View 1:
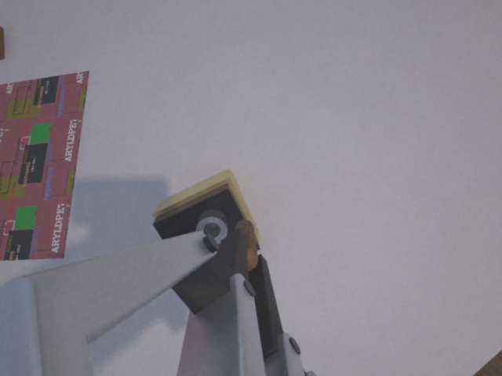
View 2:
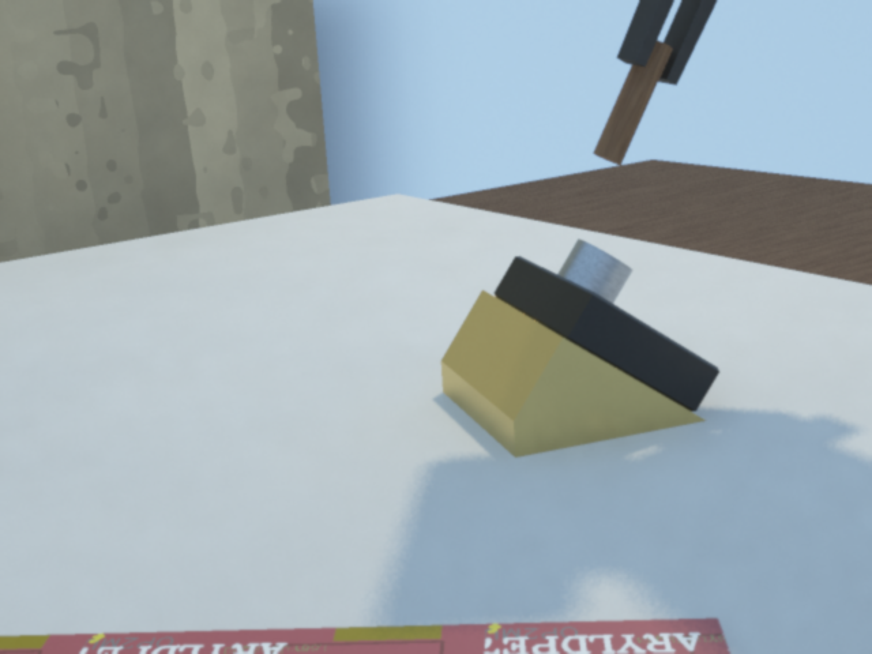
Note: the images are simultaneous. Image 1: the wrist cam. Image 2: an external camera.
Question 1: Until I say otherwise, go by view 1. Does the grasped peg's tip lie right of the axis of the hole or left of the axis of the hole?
Right
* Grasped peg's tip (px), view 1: (244, 228)
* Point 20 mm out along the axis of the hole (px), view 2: (637, 201)
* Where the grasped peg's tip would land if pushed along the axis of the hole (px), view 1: (241, 209)
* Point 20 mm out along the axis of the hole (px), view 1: (210, 245)
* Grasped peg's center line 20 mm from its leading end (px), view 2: (631, 104)
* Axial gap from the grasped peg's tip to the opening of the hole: 29.7 mm
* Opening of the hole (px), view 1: (211, 231)
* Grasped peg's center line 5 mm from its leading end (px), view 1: (244, 231)
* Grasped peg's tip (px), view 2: (606, 159)

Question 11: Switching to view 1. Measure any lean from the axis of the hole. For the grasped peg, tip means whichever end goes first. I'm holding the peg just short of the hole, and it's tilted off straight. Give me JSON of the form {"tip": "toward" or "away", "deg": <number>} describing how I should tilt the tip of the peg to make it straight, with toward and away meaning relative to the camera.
{"tip": "toward", "deg": 7}
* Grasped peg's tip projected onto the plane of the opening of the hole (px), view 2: (562, 234)
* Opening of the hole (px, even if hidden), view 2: (605, 254)

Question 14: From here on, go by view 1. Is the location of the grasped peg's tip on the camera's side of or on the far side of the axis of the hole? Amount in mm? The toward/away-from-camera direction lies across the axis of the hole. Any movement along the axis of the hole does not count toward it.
15.0 mm to the camera's side

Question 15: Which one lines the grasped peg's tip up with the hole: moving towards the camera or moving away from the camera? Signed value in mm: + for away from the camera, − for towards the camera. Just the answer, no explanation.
15.0

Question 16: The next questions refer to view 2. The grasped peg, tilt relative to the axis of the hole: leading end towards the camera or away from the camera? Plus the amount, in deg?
3° away

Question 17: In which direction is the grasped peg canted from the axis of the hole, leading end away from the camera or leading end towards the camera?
Away
